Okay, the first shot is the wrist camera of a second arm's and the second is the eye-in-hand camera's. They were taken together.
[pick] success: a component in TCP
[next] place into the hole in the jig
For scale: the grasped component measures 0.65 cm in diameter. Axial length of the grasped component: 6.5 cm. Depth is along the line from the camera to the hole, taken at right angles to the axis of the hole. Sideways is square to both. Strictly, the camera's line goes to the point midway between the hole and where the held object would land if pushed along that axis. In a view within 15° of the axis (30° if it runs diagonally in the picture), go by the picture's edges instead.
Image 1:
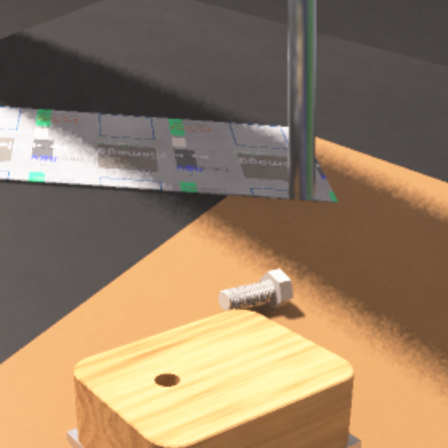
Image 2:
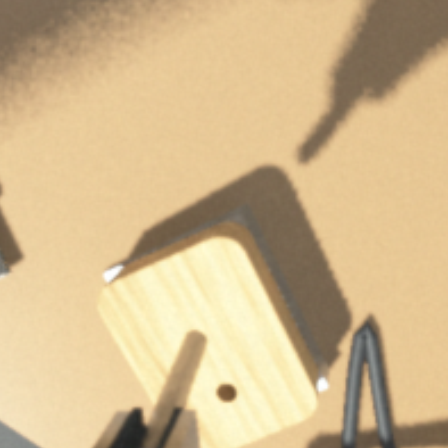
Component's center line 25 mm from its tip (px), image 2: [180, 380]
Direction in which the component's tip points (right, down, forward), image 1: [0.10, 0.92, 0.38]
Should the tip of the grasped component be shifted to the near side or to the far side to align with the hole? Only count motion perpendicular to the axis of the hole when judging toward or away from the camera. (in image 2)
Far side
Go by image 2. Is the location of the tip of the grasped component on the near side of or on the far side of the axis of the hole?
Near side
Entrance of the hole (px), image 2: [226, 392]
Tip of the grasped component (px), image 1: [301, 196]
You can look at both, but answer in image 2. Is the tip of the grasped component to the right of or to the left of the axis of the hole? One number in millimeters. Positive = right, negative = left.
-13.6
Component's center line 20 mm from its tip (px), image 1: [301, 118]
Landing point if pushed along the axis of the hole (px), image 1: [292, 367]
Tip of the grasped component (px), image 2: [195, 341]
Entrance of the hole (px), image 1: [167, 380]
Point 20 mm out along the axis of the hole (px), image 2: [219, 417]
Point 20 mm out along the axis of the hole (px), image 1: [166, 314]
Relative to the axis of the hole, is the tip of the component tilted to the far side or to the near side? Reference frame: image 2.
Near side
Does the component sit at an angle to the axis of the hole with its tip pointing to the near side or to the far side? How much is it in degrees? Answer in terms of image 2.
3 deg to the near side
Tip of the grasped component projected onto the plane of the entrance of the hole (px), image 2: [219, 289]
